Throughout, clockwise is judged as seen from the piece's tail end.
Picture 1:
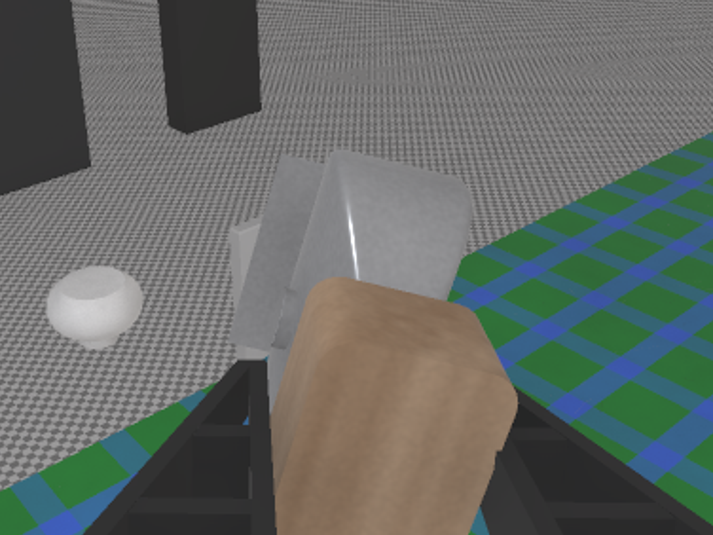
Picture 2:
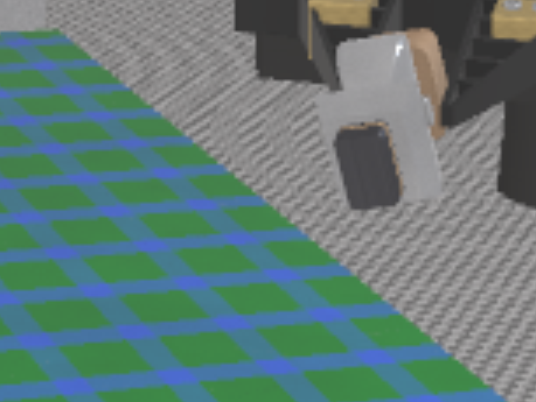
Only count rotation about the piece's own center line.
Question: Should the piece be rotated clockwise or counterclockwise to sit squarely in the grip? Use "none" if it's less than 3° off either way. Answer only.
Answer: Counterclockwise
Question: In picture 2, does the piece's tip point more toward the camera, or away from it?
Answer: Toward
